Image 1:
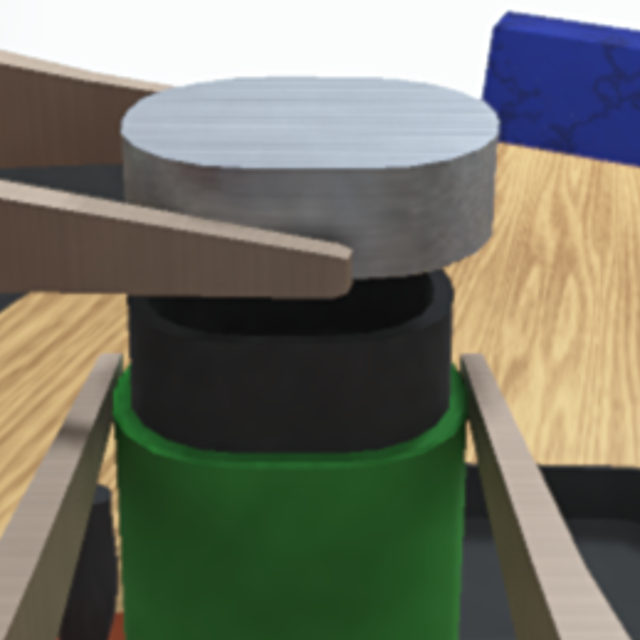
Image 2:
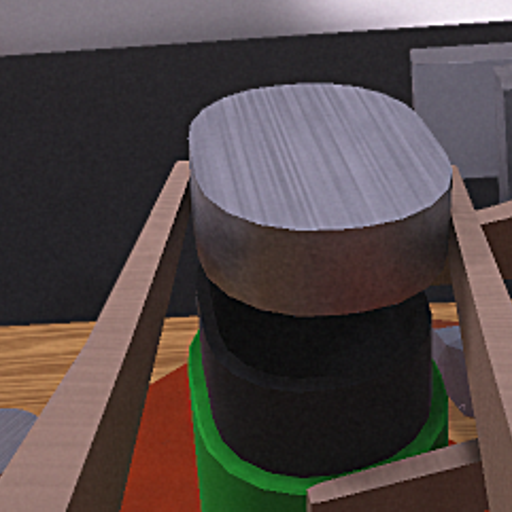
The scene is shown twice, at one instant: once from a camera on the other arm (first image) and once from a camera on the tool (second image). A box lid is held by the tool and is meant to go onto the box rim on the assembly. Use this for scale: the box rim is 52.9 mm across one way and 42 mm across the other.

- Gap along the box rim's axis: 13.0 mm
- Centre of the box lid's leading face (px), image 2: (314, 221)
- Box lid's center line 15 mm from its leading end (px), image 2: (315, 151)
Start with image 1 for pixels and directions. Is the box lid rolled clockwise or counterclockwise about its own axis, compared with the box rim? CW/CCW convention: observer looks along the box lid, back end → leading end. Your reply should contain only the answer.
Clockwise
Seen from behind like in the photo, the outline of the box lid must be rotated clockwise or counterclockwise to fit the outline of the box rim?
counterclockwise
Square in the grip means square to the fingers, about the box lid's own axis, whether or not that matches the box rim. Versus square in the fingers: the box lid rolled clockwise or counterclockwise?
Counterclockwise
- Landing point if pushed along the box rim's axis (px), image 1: (310, 290)
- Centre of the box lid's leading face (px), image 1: (310, 214)
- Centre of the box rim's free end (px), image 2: (309, 291)
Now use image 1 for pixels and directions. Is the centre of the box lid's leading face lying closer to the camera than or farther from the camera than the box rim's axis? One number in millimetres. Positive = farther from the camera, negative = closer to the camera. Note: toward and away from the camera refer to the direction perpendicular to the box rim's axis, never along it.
-2.5
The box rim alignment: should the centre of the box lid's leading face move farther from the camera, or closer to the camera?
Farther
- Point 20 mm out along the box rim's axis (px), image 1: (290, 167)
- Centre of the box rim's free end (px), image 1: (290, 284)
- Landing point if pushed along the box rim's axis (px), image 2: (317, 279)
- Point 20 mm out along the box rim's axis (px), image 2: (304, 200)
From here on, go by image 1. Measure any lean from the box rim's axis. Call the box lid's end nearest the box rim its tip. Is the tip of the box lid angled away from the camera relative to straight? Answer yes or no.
yes
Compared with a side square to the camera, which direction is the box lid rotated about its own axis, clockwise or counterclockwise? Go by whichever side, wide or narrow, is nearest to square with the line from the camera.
Clockwise
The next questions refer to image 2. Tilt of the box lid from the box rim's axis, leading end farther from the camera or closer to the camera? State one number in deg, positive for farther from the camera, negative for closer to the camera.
0
